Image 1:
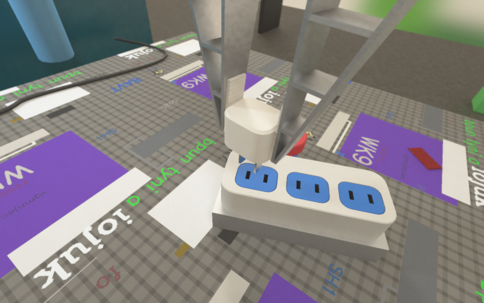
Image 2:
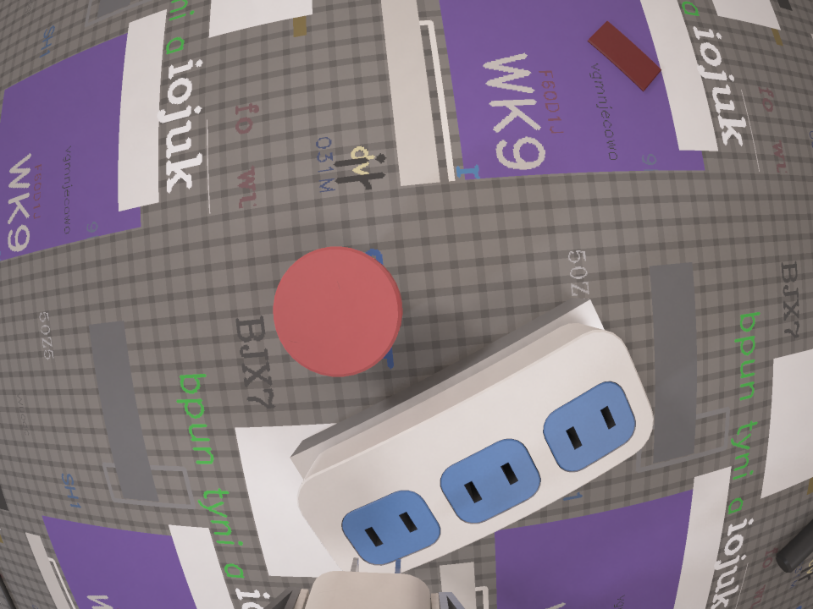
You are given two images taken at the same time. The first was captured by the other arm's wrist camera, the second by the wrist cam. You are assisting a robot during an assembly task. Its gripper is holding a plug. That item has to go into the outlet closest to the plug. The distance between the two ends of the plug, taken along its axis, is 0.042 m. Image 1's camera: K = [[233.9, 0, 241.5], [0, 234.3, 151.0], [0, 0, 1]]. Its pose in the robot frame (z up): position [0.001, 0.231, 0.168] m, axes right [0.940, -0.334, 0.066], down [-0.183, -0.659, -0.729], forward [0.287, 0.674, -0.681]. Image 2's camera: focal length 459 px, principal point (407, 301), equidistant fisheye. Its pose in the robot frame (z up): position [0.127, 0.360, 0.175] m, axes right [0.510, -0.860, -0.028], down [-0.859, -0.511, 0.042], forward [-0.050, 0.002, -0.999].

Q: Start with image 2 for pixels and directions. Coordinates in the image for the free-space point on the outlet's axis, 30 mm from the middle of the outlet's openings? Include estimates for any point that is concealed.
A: (384, 584)
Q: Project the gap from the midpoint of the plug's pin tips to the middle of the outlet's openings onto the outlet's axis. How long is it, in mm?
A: 13.0 mm
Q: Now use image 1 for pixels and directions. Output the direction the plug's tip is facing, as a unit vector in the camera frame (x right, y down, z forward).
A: [-0.05, 0.72, 0.69]
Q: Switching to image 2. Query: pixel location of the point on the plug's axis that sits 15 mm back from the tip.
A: (373, 596)
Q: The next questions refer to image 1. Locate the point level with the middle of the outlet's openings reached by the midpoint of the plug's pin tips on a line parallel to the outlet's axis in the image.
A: (248, 178)
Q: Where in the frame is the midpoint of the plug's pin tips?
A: (249, 165)
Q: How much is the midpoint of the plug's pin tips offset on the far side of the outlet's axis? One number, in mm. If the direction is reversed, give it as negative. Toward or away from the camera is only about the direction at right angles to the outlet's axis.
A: -3.1
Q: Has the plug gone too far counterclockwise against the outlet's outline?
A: No
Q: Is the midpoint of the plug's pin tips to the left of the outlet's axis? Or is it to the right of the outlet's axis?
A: Left
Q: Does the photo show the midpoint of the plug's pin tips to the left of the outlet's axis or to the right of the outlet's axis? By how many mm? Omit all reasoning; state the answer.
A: Left, 5.8 mm
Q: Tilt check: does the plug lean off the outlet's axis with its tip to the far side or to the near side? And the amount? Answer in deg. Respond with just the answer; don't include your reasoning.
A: Far side, 1.0°
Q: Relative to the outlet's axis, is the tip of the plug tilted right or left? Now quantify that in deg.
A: Right, 0.5°
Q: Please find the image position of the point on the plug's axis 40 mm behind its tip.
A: (255, 116)
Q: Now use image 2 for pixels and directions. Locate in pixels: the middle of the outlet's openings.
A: (390, 529)
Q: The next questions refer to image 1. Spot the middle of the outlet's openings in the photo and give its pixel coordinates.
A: (256, 176)
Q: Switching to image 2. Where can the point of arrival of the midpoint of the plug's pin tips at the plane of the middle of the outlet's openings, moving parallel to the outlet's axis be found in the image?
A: (380, 543)
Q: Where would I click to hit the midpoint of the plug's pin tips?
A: (377, 565)
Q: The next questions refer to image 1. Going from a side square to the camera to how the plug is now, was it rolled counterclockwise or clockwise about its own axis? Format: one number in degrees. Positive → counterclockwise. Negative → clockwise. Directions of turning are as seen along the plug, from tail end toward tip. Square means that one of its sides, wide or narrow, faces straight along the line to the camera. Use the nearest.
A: -33.7
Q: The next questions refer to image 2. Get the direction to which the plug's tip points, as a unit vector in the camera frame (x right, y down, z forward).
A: [0.03, -0.06, 1.00]
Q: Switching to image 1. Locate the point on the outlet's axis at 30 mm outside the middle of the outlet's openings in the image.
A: (262, 144)
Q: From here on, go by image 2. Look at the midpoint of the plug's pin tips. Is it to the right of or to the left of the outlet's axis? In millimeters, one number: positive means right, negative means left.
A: -2.6
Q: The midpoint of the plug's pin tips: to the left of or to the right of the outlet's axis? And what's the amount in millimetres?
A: Left, 2.6 mm
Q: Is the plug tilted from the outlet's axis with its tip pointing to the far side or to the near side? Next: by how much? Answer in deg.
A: Near side, 1.1°
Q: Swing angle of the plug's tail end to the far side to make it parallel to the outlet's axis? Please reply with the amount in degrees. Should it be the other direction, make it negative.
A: -1.1
